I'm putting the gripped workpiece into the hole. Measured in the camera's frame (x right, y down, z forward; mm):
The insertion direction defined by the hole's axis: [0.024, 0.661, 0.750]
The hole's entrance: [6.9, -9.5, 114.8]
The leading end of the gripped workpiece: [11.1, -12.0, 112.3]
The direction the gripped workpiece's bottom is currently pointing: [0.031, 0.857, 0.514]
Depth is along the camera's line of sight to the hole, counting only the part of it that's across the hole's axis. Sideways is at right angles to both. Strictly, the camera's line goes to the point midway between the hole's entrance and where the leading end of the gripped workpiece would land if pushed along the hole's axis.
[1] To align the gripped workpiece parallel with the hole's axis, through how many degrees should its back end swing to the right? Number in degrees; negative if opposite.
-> 2

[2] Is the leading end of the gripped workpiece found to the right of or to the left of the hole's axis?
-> Right

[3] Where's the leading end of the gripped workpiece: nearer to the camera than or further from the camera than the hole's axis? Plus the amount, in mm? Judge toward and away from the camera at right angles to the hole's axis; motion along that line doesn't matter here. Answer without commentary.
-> Further, 1 mm

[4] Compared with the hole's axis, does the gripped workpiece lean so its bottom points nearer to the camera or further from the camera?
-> Nearer
